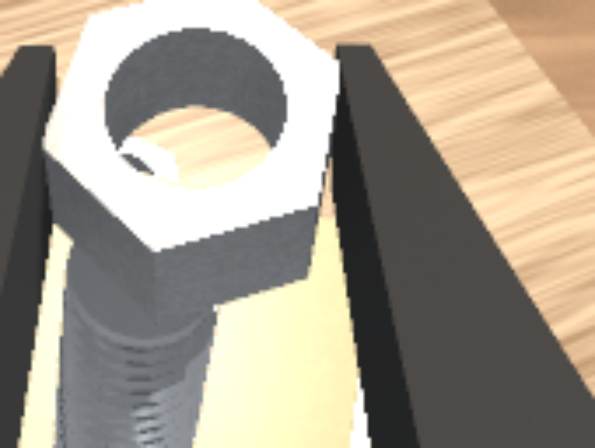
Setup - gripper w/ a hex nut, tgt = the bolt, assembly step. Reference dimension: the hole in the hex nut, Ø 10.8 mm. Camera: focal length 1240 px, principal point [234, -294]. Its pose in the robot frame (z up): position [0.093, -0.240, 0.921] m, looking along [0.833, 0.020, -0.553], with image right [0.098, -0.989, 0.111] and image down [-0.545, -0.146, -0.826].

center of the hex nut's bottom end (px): [195, 182]
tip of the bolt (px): [145, 266]
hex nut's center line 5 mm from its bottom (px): [195, 137]
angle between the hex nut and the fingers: 68.2 degrees
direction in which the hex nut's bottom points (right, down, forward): [-0.02, 0.78, 0.62]
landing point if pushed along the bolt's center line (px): [192, 204]
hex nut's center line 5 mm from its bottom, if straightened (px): [203, 131]
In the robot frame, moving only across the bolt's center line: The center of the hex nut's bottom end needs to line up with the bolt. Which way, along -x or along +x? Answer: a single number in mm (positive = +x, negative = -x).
-4.7
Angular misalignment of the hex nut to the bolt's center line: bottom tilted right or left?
right
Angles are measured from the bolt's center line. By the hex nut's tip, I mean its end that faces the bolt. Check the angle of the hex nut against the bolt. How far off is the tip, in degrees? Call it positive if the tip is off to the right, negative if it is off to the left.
+4.7°
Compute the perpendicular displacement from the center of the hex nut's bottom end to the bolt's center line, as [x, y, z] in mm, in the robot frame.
[-4.7, 2.3, 0.0]
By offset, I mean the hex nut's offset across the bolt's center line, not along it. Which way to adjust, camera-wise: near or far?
Near.
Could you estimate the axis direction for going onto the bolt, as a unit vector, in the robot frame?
[0.00, 0.00, -1.00]
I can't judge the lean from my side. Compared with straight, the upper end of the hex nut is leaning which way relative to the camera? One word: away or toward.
toward
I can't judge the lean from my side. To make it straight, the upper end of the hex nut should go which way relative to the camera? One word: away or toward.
away
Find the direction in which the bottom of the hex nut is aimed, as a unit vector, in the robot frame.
[0.09, -0.08, -0.99]
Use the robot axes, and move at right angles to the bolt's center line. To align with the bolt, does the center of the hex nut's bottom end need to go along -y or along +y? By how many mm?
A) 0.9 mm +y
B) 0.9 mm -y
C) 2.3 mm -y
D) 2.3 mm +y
D
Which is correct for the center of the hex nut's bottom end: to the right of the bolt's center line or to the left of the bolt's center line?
right
